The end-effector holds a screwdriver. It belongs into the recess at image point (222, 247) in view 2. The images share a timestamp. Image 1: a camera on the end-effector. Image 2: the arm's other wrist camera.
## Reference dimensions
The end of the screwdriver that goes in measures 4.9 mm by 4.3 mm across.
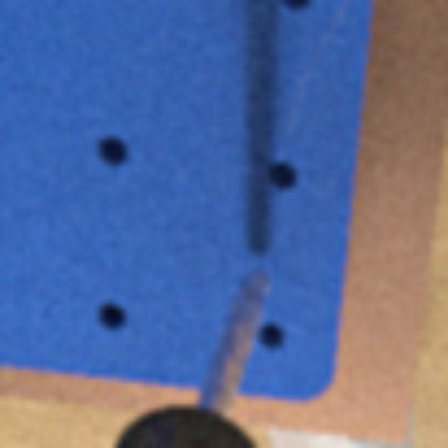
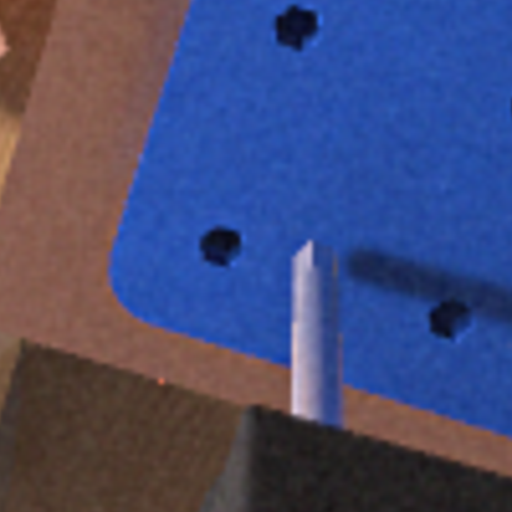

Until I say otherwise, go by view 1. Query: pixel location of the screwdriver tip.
[256, 282]
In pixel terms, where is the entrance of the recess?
[271, 336]
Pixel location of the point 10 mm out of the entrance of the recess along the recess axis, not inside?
[266, 357]
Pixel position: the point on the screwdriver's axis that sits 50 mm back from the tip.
[214, 403]
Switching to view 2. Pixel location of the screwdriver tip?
[316, 260]
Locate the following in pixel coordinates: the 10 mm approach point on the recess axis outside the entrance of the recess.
[218, 277]
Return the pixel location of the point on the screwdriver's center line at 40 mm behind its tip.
[317, 391]
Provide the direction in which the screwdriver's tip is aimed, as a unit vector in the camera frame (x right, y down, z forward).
[0.00, -0.46, 0.89]
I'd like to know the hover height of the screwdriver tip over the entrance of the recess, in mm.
3 mm
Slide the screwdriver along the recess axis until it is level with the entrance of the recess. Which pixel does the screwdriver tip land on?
[316, 251]
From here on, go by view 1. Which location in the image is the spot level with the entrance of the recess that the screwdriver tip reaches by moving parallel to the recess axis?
[257, 276]
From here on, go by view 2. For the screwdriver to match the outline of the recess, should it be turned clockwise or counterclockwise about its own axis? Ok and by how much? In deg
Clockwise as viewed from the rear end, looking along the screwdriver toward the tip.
Hard to tell from this view: somewhere between 21 degrees clockwise and 9 degrees counterclockwise. A closer look or another angle would help.
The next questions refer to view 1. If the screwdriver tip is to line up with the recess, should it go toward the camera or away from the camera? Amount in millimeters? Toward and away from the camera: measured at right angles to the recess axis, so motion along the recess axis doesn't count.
Away, 10 mm
